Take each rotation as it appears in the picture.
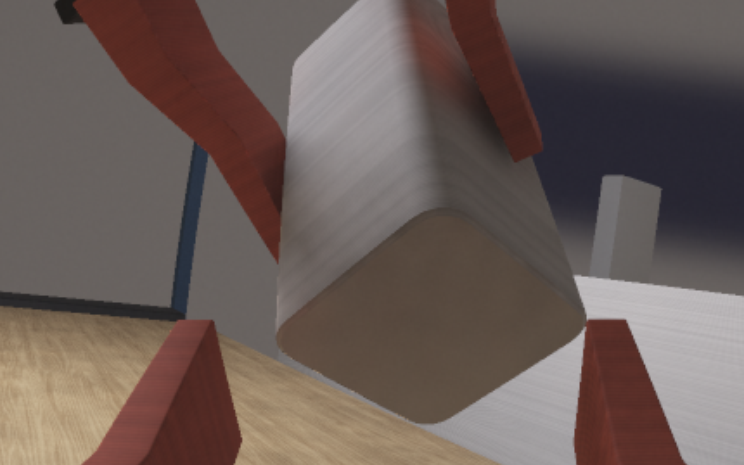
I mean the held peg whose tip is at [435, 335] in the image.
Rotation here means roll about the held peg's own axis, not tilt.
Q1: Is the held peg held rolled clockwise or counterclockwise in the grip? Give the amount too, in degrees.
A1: 16° counterclockwise

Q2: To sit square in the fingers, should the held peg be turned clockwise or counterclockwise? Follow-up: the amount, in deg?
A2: 16° clockwise
